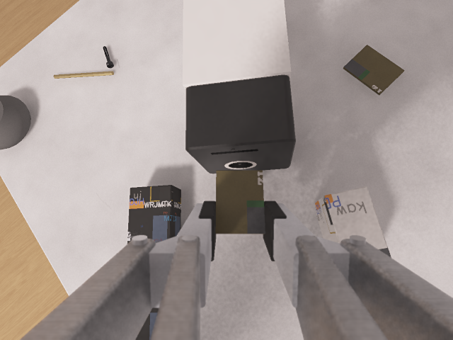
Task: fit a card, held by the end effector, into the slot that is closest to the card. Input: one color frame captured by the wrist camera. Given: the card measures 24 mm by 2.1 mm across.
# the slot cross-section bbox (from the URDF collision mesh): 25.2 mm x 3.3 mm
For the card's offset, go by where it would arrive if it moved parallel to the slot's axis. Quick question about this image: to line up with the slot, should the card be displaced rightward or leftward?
It should be displaced leftward.

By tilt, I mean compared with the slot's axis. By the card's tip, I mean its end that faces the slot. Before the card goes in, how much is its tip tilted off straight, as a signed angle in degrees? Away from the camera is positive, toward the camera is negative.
+3°

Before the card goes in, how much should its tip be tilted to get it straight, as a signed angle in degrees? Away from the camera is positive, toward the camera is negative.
-3°
